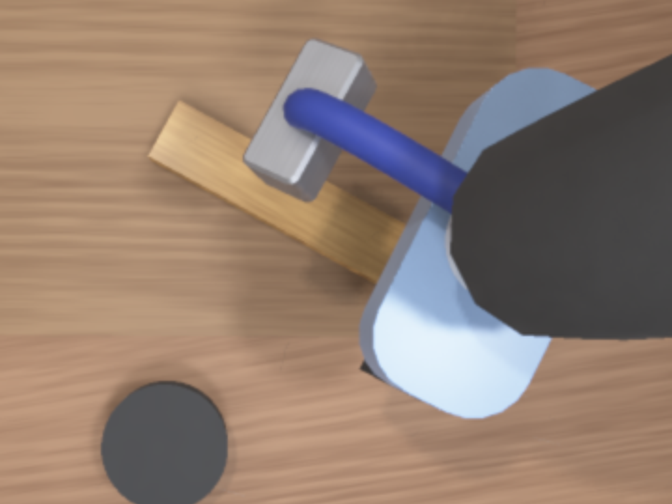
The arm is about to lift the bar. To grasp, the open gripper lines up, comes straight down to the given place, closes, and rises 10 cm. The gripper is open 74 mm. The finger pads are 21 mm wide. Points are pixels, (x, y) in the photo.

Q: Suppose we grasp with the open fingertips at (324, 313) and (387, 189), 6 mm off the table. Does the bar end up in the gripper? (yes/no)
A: yes
